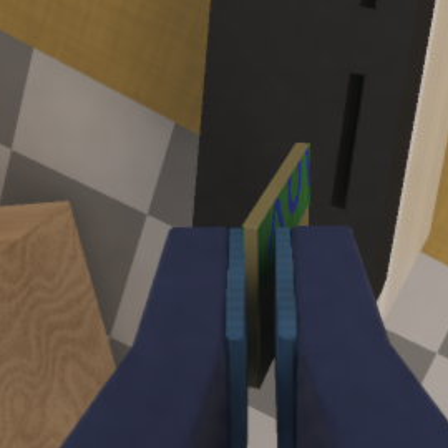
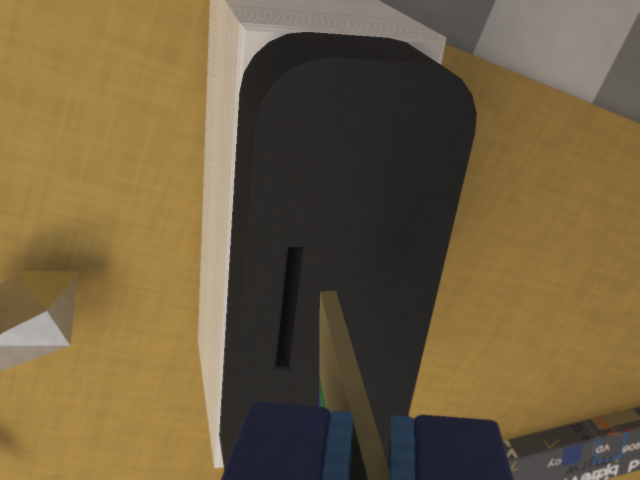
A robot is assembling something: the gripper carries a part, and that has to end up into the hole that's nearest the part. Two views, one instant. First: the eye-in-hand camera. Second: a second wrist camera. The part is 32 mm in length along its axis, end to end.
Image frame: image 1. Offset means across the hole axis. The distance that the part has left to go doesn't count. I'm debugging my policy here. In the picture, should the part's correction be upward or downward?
Upward
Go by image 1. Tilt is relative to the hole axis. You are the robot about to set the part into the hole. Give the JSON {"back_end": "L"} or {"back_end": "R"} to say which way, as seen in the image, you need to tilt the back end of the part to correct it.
{"back_end": "L"}
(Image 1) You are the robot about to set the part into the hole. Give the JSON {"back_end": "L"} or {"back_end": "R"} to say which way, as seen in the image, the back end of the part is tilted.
{"back_end": "R"}
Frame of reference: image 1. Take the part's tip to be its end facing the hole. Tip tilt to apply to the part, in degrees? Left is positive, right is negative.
-5°
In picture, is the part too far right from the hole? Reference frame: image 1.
No
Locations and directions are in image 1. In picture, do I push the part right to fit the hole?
Yes
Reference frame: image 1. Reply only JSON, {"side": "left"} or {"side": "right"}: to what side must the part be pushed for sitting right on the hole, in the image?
{"side": "right"}
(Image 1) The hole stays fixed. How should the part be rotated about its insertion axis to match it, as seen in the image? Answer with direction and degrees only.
clockwise 6 degrees
